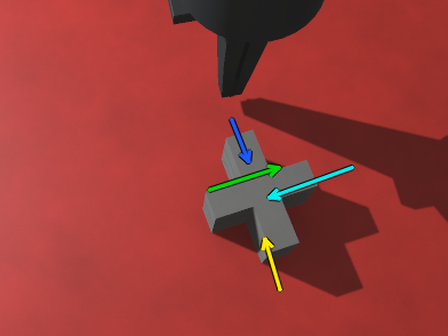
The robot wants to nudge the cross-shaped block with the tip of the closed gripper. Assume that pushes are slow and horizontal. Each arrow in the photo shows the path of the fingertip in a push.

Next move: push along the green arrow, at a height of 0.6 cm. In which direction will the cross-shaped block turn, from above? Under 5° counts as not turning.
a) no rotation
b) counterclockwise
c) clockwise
c
